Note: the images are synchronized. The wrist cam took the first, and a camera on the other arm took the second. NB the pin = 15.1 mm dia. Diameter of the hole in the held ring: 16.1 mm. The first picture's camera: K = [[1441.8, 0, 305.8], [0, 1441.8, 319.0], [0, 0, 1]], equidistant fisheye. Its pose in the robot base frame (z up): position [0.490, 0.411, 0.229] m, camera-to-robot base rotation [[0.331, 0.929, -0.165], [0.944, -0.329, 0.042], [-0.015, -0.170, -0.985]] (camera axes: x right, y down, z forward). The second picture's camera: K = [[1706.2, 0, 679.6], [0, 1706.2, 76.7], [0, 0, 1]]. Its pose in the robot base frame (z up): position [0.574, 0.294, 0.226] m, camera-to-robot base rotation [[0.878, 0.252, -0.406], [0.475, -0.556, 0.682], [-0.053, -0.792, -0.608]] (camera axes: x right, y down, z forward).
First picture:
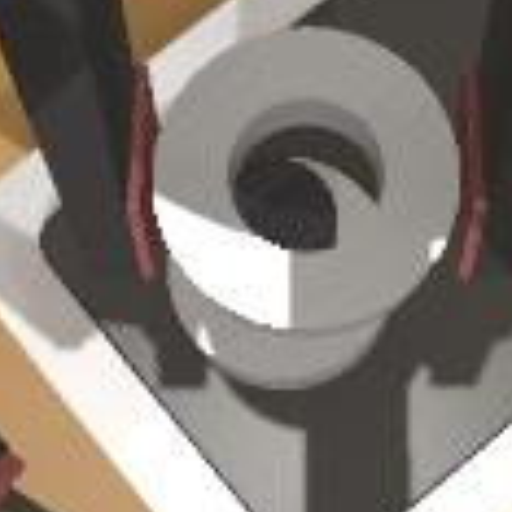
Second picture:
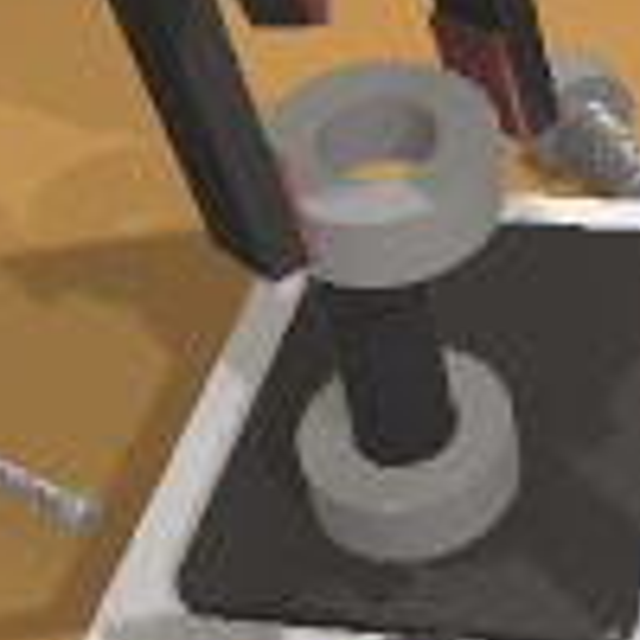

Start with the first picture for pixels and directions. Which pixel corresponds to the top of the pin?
(273, 217)

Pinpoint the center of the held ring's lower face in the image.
(306, 195)

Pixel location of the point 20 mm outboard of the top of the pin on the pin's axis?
(266, 172)

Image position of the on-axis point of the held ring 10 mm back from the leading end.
(306, 177)

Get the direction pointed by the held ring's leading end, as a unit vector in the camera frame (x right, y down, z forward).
[0.00, 0.10, 1.00]

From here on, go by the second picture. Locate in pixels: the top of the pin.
(374, 288)

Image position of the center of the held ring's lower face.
(386, 202)

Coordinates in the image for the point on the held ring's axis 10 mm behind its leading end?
(378, 146)

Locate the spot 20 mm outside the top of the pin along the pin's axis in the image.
(349, 178)

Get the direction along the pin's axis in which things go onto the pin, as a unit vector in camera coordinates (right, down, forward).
[0.05, 0.79, 0.61]

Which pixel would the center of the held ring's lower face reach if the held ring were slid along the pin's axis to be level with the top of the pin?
(402, 276)

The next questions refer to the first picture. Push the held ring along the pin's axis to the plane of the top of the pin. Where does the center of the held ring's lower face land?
(308, 224)

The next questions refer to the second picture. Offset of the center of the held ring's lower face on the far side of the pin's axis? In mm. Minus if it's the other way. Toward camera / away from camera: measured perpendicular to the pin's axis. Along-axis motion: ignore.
+1

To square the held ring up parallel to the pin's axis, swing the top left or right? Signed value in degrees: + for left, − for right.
+2.6

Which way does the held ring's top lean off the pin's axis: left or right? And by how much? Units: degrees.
2.6° right

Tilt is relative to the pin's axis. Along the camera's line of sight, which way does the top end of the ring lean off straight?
Toward the camera

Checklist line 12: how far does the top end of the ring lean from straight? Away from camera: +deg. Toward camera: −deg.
-3.3°
